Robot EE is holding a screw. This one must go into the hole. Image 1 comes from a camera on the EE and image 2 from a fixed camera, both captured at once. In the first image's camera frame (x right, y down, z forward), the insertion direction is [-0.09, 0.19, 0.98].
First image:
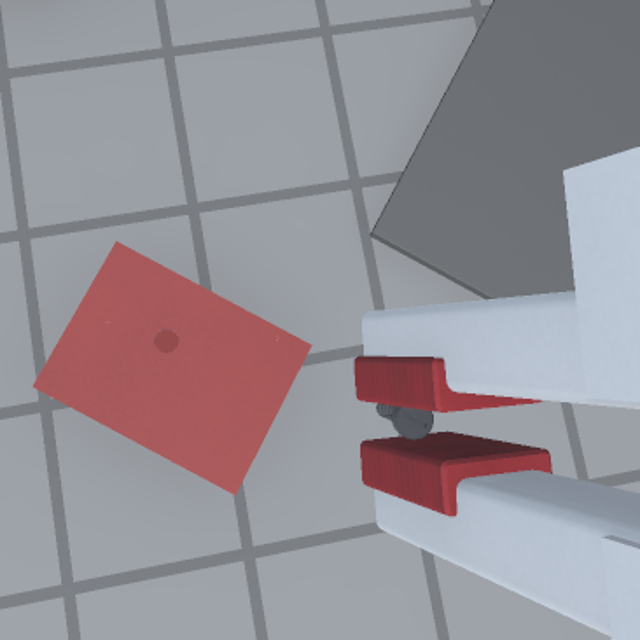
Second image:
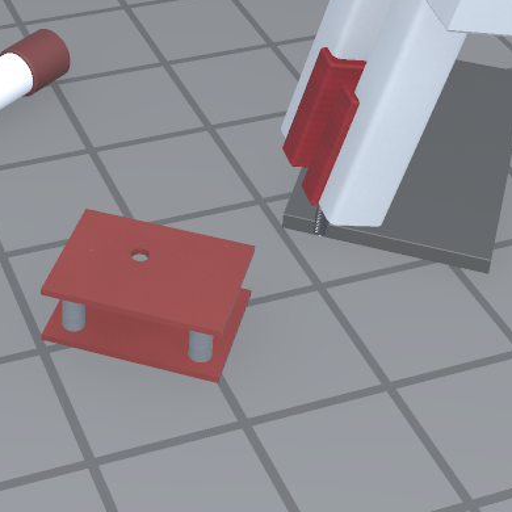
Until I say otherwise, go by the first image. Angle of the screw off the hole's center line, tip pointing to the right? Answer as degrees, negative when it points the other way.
-1
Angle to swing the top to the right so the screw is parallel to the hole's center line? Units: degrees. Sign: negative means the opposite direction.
-1
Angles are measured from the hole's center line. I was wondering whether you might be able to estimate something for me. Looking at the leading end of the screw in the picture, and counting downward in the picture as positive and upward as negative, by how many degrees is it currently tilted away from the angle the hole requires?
-4°
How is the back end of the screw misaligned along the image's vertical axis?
Tilted down
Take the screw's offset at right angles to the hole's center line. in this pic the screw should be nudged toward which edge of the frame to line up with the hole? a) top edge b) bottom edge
a
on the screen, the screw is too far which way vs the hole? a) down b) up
a
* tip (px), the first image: (384, 408)
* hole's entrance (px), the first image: (166, 340)
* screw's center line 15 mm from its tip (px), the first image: (405, 416)
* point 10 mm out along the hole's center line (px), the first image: (164, 337)
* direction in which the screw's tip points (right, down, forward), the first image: [-0.10, 0.13, 0.99]
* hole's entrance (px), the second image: (140, 254)
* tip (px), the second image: (319, 231)
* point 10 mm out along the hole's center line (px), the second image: (141, 219)
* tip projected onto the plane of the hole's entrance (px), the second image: (315, 273)
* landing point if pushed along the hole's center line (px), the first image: (372, 407)
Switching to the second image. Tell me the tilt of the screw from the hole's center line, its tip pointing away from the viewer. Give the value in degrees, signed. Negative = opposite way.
+3
